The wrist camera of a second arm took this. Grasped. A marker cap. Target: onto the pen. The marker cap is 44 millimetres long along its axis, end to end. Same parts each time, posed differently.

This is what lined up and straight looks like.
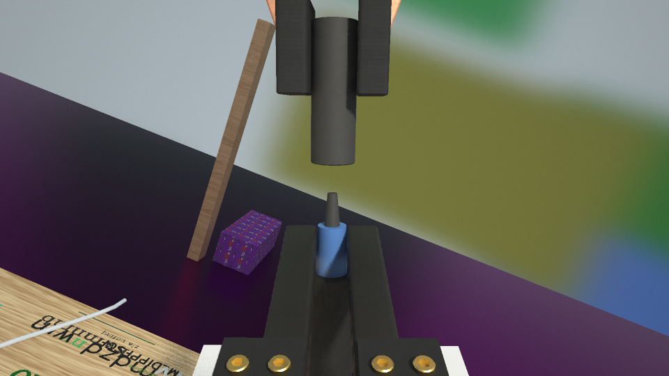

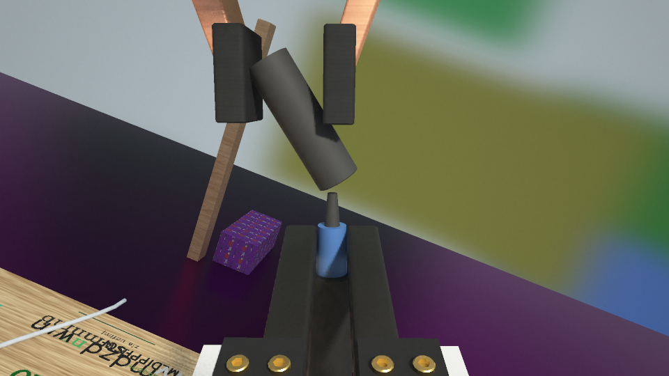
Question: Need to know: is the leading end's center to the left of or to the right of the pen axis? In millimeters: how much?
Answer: 2.0 mm right

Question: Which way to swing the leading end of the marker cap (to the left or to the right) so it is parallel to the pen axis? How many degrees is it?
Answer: 31.6° left

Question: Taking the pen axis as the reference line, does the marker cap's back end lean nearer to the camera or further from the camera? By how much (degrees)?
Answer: 2.0° nearer

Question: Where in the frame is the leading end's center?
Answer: (338, 179)

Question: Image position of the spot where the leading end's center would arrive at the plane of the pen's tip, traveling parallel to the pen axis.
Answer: (338, 193)

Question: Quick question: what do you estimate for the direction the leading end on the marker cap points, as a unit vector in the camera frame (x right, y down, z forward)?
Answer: [0.51, 0.84, 0.19]

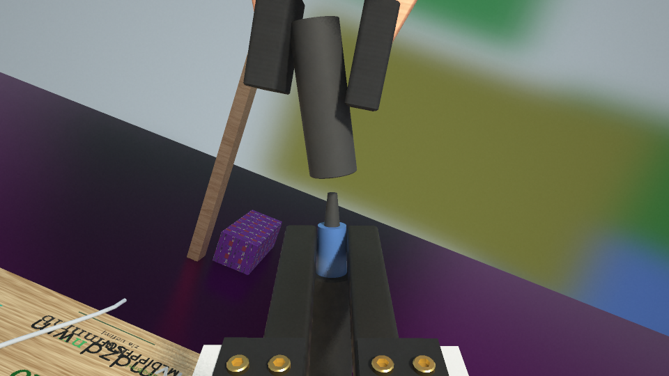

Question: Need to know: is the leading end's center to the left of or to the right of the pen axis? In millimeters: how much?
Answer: 0.2 mm right

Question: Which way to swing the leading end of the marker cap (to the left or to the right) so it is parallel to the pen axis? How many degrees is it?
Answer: 8.1° left

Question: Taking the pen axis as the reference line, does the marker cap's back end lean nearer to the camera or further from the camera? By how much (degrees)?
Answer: 2.5° nearer

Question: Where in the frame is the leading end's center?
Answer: (333, 173)

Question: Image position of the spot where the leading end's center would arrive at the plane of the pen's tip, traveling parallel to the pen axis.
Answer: (333, 200)

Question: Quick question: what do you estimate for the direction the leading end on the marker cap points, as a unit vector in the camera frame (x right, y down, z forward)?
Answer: [0.13, 0.96, 0.23]

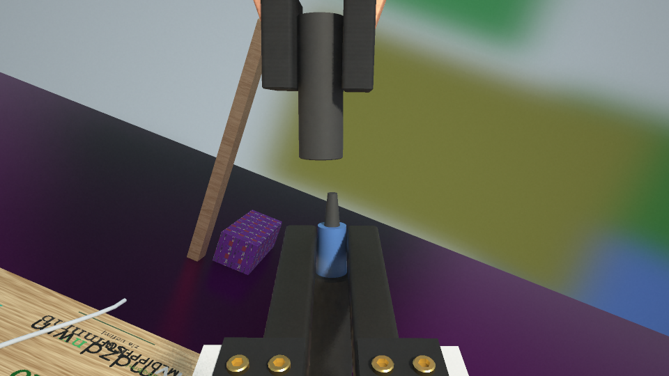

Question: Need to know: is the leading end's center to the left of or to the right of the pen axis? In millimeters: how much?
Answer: 3.9 mm left

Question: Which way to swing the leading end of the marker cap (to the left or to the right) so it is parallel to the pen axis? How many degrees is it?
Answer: 0.7° left

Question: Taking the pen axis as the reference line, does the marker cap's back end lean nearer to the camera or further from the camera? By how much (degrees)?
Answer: 0.1° further

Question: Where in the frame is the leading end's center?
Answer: (321, 157)

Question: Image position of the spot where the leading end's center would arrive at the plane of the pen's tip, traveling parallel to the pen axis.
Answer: (320, 192)

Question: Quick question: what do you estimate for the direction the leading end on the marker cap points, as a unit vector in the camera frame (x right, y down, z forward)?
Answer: [0.00, 0.98, 0.19]

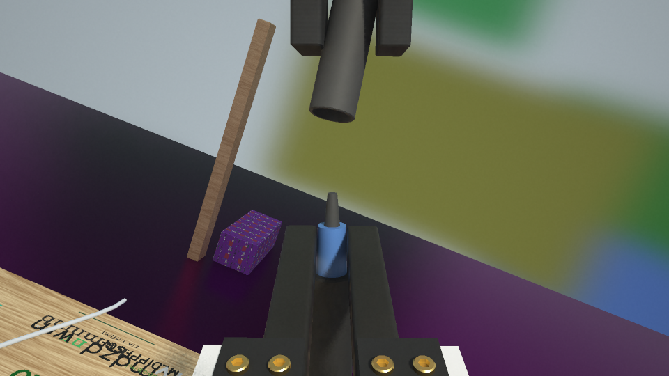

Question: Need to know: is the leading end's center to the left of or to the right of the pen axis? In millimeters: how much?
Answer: 0.6 mm left

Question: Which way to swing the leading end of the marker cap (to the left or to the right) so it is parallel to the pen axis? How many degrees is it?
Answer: 10.9° right

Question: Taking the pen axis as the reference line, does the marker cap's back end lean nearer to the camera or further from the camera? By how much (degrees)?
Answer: 17.6° further

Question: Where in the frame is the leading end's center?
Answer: (331, 115)

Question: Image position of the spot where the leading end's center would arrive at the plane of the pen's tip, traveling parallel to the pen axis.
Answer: (330, 196)

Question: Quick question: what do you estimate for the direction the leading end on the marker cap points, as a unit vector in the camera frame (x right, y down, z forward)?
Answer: [-0.20, 0.97, -0.11]

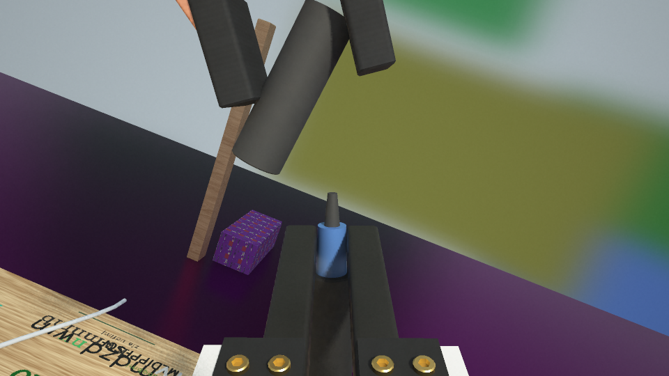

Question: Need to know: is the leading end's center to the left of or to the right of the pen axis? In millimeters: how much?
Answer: 22.9 mm left

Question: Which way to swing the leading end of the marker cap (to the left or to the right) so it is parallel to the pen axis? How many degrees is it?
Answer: 27.3° right

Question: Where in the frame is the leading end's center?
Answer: (255, 162)

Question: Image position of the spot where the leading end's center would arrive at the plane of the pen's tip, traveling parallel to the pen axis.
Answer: (256, 208)

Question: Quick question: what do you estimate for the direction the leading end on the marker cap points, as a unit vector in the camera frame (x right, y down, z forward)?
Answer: [-0.47, 0.87, 0.16]

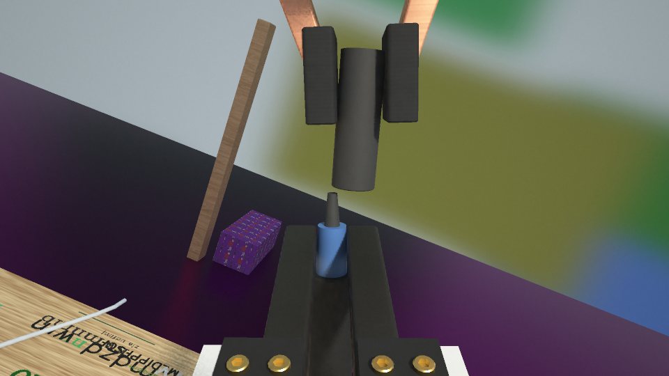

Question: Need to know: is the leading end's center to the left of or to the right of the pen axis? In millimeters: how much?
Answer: 6.7 mm right

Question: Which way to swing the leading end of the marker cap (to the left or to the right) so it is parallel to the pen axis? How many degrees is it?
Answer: 3.2° right

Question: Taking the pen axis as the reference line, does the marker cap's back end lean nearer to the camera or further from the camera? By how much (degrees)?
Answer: 0.1° nearer

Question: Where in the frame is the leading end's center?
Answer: (352, 187)

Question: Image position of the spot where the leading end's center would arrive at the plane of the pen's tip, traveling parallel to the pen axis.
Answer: (352, 192)

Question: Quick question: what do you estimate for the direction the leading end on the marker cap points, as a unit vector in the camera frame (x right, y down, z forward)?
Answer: [-0.07, 0.98, 0.20]

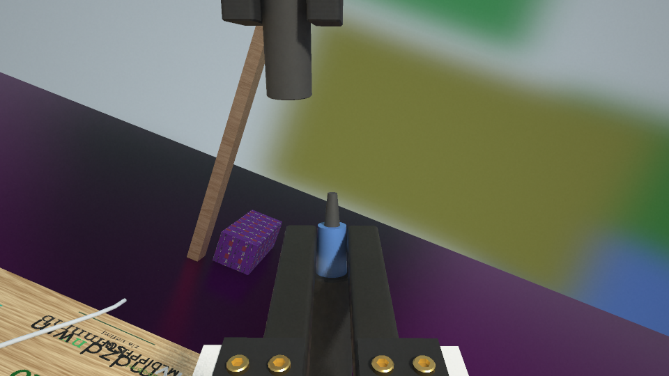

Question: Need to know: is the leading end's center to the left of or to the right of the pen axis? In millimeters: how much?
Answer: 14.0 mm left

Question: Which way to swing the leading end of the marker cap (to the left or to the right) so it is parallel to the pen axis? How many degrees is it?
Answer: 1.2° left

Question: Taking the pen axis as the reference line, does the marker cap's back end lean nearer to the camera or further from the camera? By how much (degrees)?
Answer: 12.1° nearer

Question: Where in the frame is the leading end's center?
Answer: (289, 95)

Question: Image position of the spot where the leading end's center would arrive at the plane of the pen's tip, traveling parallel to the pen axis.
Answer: (290, 191)

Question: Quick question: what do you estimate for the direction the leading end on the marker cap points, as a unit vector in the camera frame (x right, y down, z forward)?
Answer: [0.00, 0.92, 0.40]
